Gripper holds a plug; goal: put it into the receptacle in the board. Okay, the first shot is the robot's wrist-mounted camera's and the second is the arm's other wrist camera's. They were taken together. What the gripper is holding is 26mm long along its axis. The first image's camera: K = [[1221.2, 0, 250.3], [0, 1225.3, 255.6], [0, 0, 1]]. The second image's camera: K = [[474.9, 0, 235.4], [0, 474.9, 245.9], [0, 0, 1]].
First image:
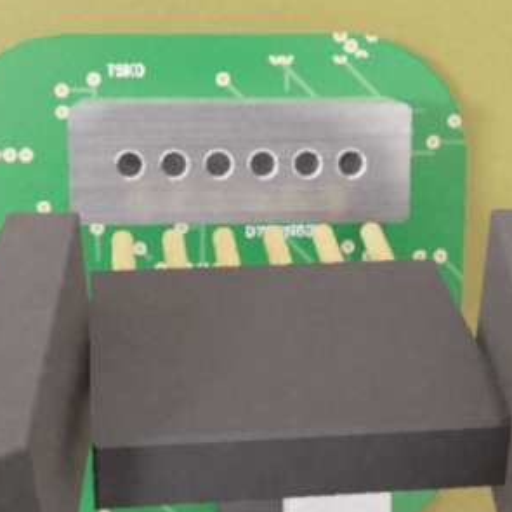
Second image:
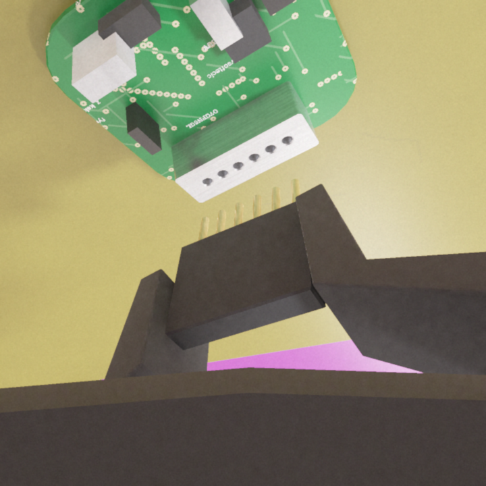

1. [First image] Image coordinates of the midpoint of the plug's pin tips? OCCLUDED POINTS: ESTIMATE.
[248, 235]
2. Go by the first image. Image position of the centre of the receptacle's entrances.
[240, 164]
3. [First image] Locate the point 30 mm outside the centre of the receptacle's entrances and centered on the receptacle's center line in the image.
[263, 226]
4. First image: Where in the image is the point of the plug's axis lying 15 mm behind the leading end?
[278, 354]
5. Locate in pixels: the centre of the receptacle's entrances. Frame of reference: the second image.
[246, 162]
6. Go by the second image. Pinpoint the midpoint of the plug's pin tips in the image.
[248, 201]
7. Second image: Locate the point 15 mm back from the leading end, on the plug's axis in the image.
[244, 264]
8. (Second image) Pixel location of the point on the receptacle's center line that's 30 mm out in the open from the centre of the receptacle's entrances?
[280, 303]
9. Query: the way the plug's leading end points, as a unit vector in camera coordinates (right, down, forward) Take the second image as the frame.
[0.05, -0.69, 0.72]
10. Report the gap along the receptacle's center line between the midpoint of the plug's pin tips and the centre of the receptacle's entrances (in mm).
11.8
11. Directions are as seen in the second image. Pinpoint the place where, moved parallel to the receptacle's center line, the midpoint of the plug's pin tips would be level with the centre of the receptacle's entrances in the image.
[236, 151]
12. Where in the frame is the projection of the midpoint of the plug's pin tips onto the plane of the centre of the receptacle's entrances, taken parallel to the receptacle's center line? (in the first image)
[241, 210]
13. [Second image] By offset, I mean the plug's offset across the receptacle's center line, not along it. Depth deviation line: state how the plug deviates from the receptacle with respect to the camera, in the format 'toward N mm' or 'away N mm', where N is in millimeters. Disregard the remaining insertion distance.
toward 3.4 mm
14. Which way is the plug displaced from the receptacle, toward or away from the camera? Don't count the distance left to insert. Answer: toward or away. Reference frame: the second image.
toward
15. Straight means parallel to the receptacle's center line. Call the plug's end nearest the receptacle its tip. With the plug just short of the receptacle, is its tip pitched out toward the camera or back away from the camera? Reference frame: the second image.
Back away from the camera
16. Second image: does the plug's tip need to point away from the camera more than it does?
no
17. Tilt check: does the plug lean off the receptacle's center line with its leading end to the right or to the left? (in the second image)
Right
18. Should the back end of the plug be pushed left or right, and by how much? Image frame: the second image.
Right, 10°
